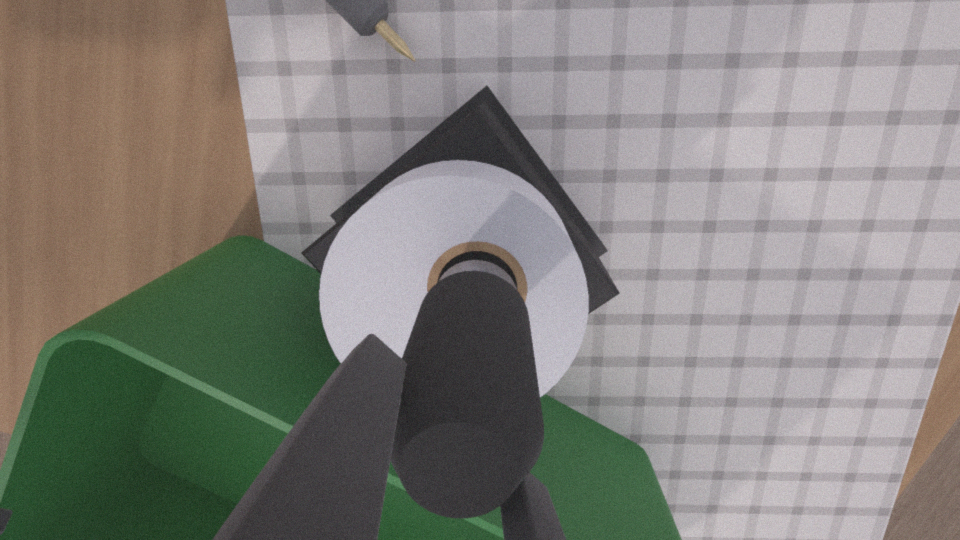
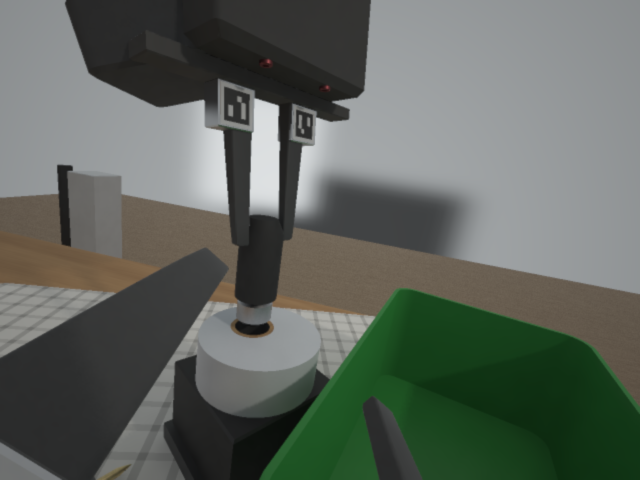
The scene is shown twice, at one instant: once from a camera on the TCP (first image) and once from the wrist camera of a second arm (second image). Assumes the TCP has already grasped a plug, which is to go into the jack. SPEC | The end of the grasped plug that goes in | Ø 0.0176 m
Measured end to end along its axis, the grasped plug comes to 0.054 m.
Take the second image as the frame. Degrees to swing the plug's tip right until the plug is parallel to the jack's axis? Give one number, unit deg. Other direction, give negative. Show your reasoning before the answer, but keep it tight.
Tip at (253, 320)
50 mm back along its center line: (262, 226)
If it were straight, that would be at (263, 226)
The difference has a component of 0.5 px left
At about 2.13 px/mm, that's 0.5 / 2.13 = 0.2 mm
Its tail end leans asin(0.2 / 50) = 0° that way
=> 0
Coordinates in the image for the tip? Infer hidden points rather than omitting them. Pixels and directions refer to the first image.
(476, 295)
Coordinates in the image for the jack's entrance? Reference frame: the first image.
(477, 289)
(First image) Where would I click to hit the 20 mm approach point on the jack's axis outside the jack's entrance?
(472, 329)
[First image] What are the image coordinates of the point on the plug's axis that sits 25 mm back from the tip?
(470, 350)
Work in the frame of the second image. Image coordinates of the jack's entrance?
(252, 326)
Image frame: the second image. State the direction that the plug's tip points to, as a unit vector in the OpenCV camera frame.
[-0.14, 0.96, 0.25]
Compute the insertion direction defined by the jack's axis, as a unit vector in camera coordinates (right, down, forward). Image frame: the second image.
[-0.15, 0.95, 0.26]
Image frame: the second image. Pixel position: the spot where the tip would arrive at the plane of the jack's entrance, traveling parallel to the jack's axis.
(252, 326)
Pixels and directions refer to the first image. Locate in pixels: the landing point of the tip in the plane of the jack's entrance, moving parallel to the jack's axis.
(477, 289)
